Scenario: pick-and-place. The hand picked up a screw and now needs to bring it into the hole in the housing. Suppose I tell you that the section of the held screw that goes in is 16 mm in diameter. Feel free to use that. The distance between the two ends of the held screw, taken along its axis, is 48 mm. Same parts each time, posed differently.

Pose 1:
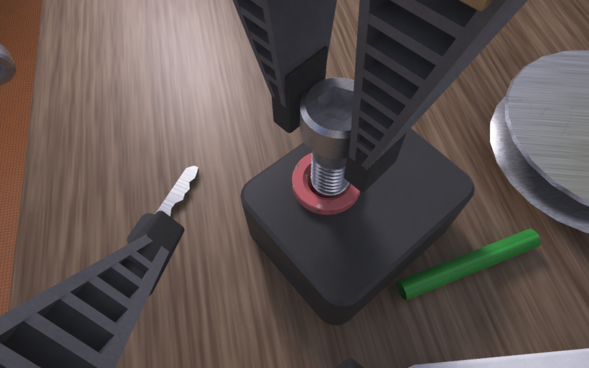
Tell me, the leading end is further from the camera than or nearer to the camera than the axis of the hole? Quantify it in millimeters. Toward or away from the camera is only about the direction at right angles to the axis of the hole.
Nearer, 1.6 mm

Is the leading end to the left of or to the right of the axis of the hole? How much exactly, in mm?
Right, 1.2 mm

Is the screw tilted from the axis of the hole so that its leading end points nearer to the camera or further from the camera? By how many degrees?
0°

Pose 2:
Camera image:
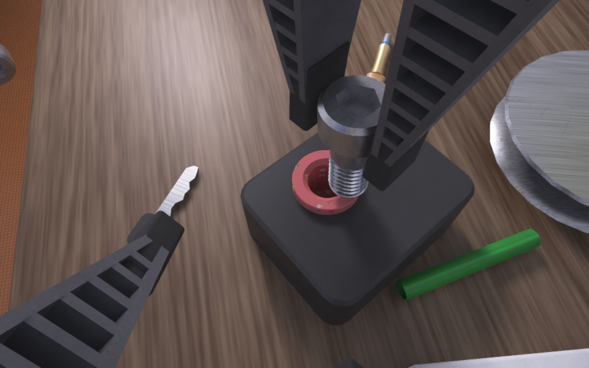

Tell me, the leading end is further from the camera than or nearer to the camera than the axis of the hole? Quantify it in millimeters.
Nearer, 3.0 mm

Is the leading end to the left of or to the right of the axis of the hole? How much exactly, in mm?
Right, 8.6 mm

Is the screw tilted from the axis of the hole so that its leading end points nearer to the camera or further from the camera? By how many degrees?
Nearer, 1°

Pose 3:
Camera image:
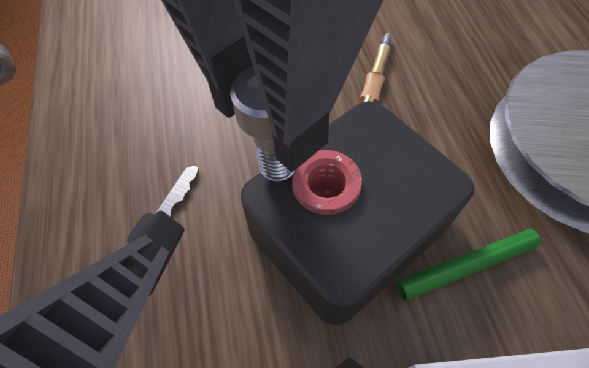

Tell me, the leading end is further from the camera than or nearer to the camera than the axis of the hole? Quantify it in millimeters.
Further, 5.3 mm

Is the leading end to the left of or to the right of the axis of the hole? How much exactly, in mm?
Left, 20.6 mm

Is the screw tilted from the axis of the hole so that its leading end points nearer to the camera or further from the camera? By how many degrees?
Nearer, 2°

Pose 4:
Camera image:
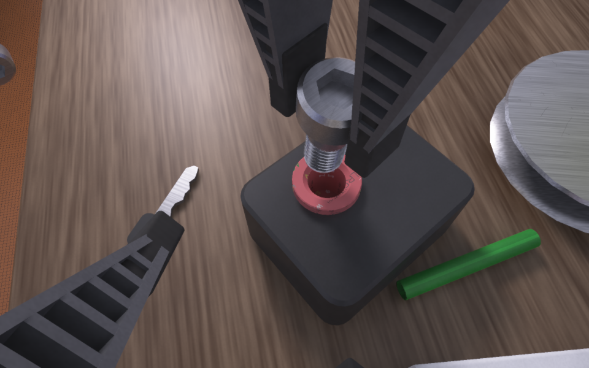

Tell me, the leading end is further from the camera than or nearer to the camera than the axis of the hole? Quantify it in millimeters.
Further, 4.1 mm

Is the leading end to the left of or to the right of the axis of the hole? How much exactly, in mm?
Left, 2.6 mm

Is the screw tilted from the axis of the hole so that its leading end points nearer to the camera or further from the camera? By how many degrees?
Further, 8°

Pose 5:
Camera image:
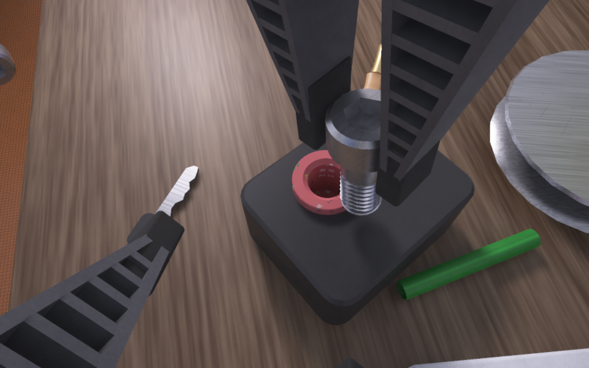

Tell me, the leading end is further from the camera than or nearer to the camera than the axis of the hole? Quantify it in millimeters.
Nearer, 9.6 mm

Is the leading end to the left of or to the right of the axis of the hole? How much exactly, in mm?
Right, 14.8 mm

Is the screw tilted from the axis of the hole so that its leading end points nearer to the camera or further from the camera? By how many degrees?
Nearer, 4°

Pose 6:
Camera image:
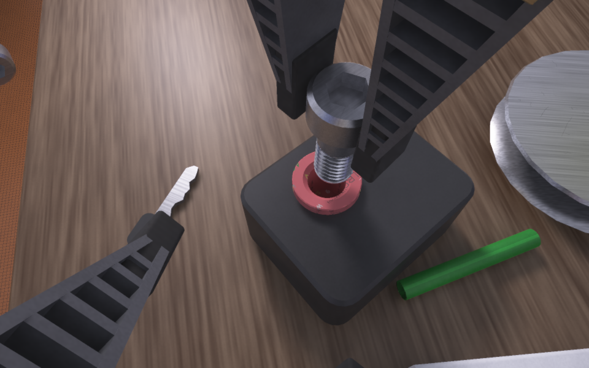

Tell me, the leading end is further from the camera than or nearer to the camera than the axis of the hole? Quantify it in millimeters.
Further, 0.4 mm

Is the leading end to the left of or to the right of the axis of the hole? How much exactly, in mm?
Right, 2.0 mm

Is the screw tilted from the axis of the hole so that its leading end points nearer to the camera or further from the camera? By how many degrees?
Further, 3°

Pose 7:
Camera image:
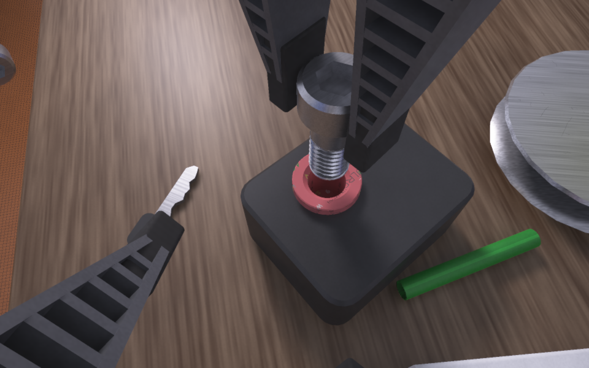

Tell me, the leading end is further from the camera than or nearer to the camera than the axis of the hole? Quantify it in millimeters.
0.0 mm

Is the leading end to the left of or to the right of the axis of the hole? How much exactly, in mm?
0.0 mm

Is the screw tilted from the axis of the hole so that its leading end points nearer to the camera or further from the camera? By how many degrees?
0°
